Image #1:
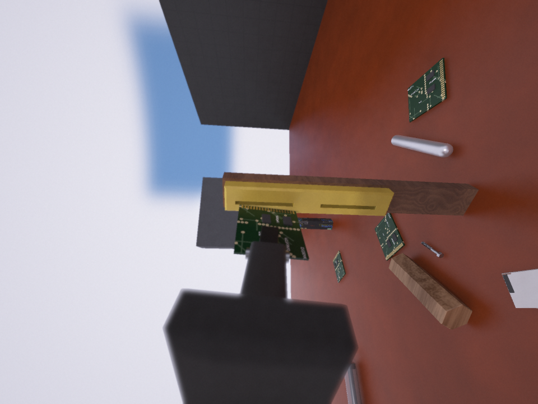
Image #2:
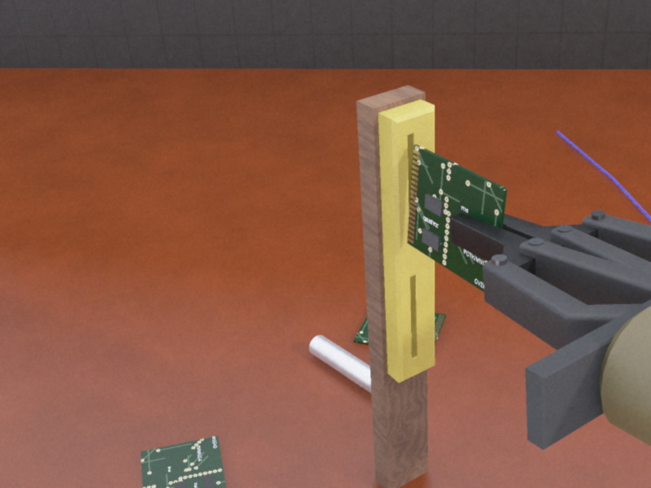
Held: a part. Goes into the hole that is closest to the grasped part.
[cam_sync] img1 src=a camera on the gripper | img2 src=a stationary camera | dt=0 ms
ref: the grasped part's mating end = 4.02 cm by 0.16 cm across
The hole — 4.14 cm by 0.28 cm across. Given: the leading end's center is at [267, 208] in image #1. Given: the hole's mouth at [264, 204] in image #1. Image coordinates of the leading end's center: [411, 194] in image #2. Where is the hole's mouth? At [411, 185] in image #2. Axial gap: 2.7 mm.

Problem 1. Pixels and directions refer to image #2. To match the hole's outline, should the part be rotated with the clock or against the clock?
against
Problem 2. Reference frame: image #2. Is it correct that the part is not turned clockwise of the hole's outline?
No
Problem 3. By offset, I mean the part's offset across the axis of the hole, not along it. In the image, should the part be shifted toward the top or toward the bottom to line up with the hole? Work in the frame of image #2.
Toward the top
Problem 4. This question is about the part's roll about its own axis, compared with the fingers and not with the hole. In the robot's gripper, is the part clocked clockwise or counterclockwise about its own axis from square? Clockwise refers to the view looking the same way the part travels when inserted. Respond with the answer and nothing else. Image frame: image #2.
clockwise
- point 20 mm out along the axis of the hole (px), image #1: [265, 220]
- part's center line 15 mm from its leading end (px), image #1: [268, 221]
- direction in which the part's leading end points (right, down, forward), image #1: [-0.05, -0.50, 0.86]
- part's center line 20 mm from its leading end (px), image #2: [446, 214]
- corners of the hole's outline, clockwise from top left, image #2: [407, 135], [413, 133], [415, 231], [409, 233]
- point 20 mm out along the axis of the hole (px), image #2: [446, 204]
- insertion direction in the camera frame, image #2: [-0.54, -0.39, 0.74]
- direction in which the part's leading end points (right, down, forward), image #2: [-0.54, -0.39, 0.74]
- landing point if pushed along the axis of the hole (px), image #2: [407, 192]
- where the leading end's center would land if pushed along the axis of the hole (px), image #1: [267, 206]
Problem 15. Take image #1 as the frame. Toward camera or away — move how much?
2.5 mm toward the camera.
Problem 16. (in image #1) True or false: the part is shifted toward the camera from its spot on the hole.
False
